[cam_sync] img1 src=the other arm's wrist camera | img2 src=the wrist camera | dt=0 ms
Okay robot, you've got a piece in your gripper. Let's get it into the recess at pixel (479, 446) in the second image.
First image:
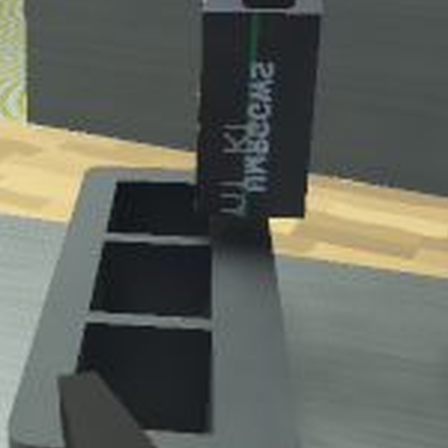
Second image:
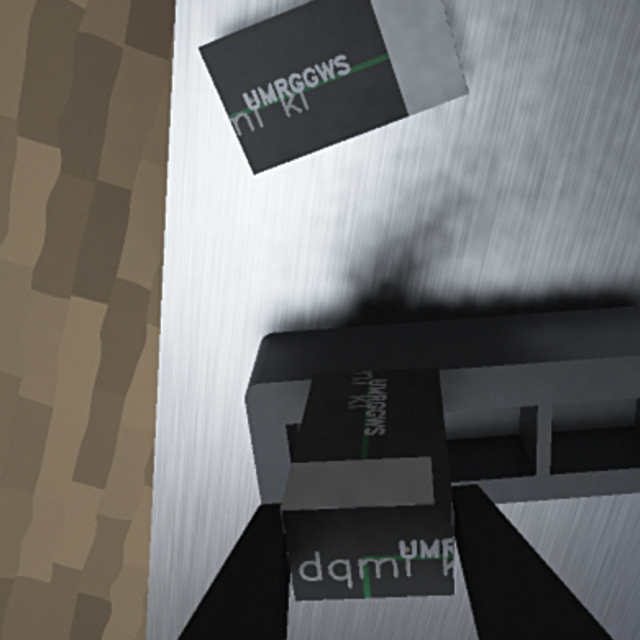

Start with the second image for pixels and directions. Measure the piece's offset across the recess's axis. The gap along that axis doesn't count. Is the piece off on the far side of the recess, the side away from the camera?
No
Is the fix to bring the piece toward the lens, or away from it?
Away from the lens, 24.5 mm.
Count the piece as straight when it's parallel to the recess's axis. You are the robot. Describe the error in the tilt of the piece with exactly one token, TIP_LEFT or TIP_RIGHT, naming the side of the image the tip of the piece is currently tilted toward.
TIP_RIGHT
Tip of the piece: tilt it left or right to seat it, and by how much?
Left by 3°
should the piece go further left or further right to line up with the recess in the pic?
further right
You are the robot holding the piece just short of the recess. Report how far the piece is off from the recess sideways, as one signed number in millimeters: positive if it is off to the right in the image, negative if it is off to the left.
-27.6 mm
